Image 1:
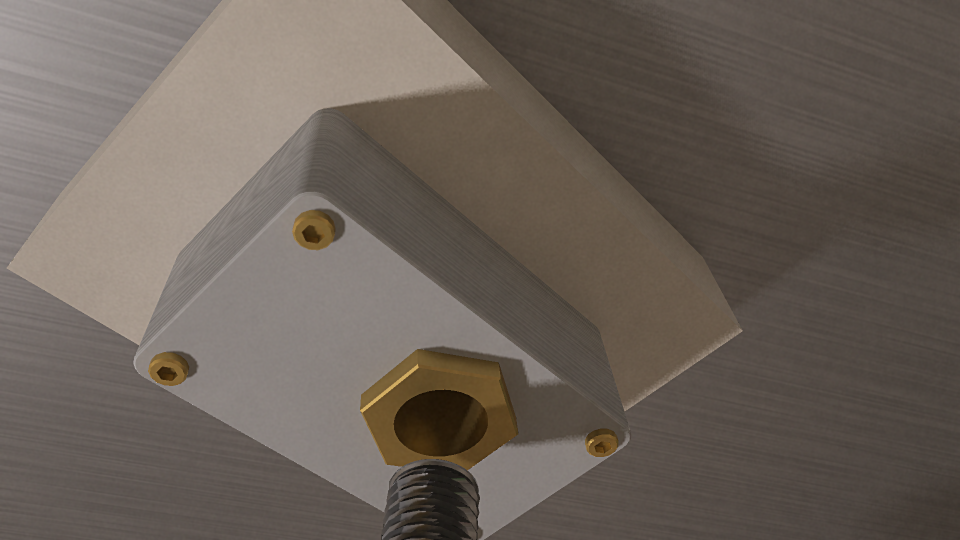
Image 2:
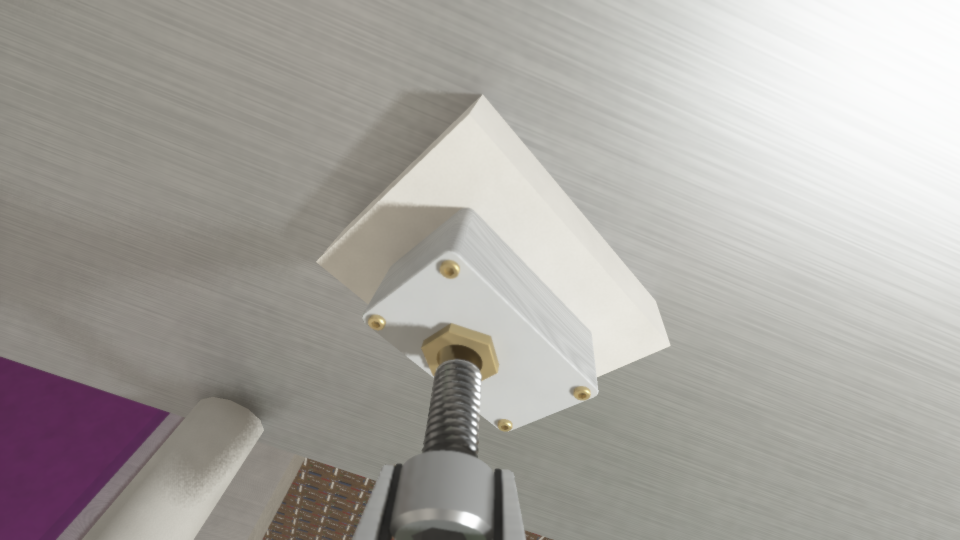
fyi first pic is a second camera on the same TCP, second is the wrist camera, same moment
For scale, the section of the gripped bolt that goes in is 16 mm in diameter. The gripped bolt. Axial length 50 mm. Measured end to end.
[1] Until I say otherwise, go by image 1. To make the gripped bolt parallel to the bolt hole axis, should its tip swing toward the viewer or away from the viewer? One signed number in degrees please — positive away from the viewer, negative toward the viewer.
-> 0
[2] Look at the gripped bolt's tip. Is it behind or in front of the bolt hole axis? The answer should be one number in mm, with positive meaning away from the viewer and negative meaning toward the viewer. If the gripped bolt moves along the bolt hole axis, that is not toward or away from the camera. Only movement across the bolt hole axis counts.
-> 5
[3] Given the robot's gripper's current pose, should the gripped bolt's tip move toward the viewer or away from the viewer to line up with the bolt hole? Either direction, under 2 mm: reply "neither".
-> Toward
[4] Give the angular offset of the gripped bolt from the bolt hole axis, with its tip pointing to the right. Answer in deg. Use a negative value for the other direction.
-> 6
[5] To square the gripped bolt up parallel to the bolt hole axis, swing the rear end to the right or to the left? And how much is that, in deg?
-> 6 degrees right
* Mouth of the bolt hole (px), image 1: (441, 424)
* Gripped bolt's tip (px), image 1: (434, 487)
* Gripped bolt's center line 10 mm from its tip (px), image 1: (429, 536)
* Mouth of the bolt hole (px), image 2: (459, 361)
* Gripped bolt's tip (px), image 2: (458, 374)
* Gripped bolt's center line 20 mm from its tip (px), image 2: (452, 427)
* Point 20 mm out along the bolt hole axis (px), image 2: (447, 407)
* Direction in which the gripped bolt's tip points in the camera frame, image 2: [0.04, -0.57, 0.82]
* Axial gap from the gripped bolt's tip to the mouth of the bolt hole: 10 mm
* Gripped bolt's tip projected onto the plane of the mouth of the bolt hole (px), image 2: (463, 352)
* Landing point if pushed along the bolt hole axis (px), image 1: (433, 443)
